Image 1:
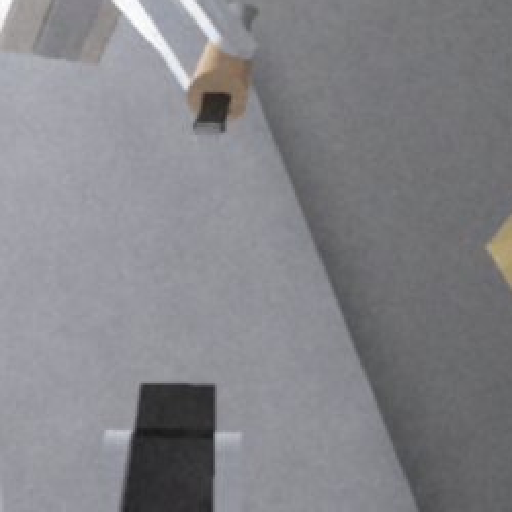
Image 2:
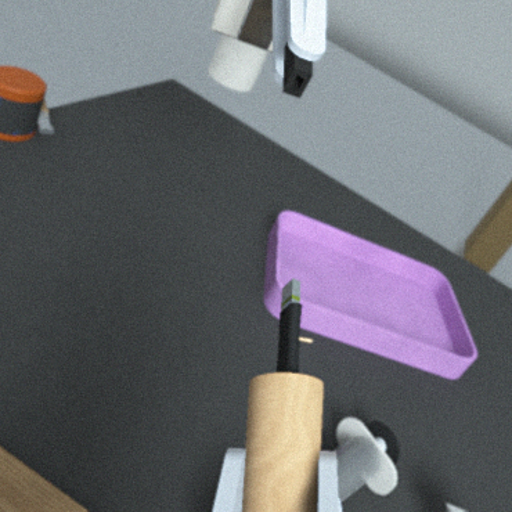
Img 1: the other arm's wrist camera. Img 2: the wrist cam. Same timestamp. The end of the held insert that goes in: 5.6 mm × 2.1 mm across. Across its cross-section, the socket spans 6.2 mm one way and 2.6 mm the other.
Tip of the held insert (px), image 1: (206, 140)
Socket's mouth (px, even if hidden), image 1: (178, 401)
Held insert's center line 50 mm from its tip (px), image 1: (228, 50)
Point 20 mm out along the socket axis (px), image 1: (186, 293)
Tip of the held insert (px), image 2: (291, 284)
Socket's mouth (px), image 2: (297, 83)
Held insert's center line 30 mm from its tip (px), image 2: (283, 439)
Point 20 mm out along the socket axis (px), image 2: (296, 129)
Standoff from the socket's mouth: 67.3 mm
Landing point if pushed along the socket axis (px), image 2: (295, 87)
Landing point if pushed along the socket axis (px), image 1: (190, 401)
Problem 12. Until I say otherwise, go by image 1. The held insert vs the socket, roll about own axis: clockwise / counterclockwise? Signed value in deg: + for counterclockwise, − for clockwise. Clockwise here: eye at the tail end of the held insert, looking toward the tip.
-2
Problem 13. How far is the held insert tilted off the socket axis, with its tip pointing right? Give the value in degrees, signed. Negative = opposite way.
-5
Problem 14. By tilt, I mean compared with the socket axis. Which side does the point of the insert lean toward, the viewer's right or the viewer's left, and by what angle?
The viewer's left, 5°
